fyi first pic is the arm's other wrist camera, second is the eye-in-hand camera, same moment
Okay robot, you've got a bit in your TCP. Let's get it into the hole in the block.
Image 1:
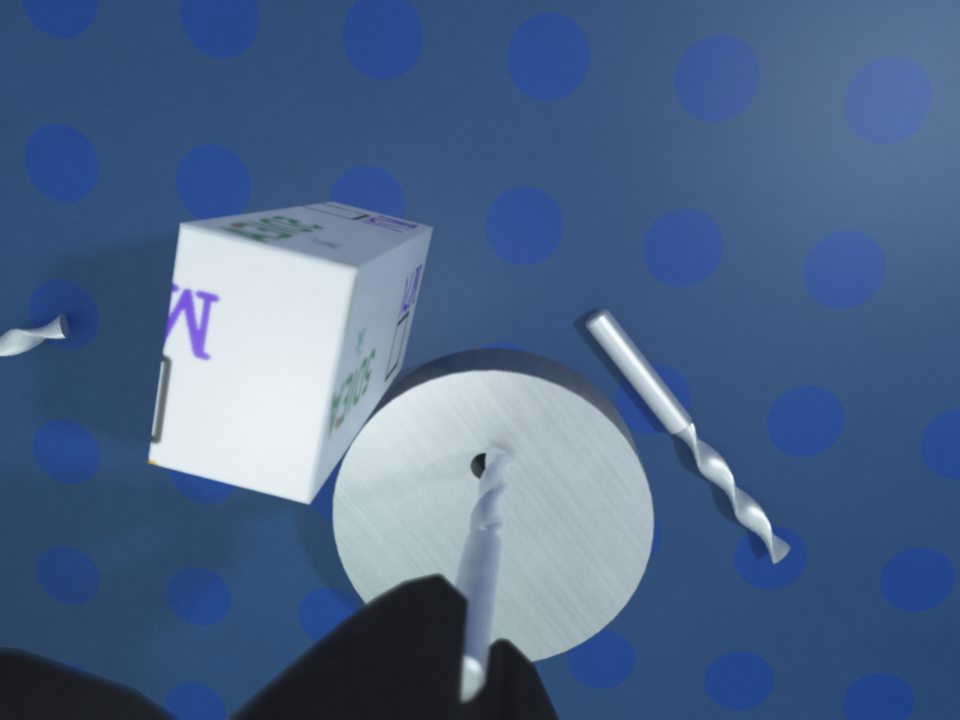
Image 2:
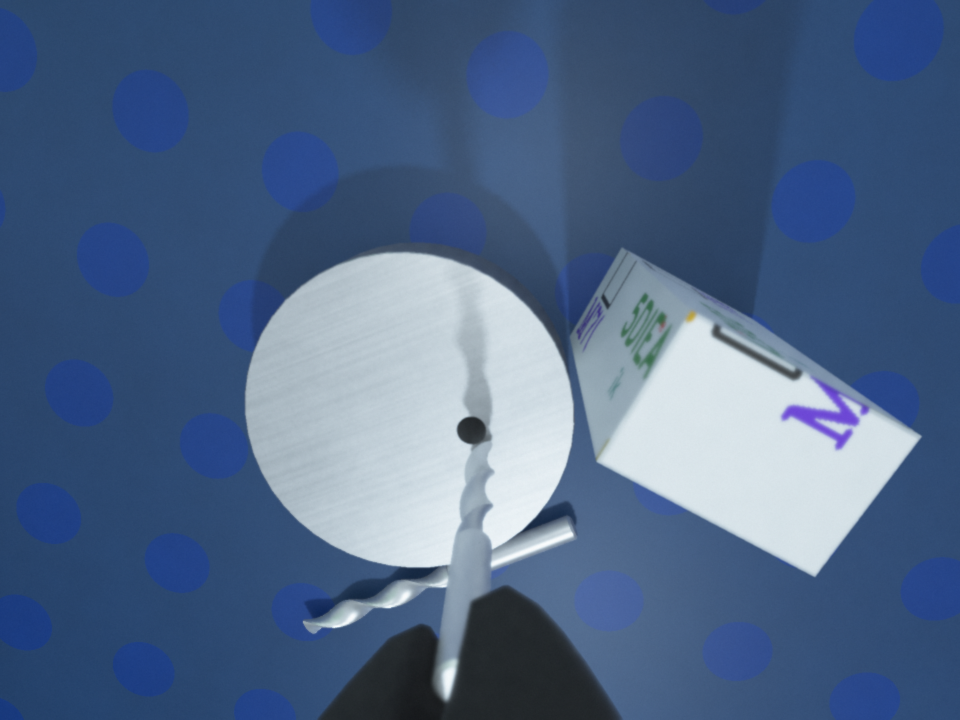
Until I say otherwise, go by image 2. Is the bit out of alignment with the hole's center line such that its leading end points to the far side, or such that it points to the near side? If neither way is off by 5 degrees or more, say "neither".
neither
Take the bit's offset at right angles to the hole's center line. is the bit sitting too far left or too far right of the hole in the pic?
too far right
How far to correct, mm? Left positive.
4 mm
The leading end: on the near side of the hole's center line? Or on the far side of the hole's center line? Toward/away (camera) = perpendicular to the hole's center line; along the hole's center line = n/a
Far side
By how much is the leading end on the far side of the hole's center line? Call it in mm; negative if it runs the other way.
+4
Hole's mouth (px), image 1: [485, 466]
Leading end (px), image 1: [500, 455]
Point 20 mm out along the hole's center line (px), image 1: [480, 499]
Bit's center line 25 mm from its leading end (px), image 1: [493, 494]
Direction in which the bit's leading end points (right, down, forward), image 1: [0.09, -0.22, 0.97]
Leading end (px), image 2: [481, 451]
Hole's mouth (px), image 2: [471, 430]
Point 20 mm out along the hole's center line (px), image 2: [464, 460]
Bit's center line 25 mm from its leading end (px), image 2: [477, 491]
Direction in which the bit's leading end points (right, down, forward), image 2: [0.04, -0.24, 0.97]
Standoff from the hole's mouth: 2 mm
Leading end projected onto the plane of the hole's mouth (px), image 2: [482, 448]
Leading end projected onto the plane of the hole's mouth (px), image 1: [501, 453]
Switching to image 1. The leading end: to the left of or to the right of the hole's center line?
Right
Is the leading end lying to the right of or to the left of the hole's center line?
Right
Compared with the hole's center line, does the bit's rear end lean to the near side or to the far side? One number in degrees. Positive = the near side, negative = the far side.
+1
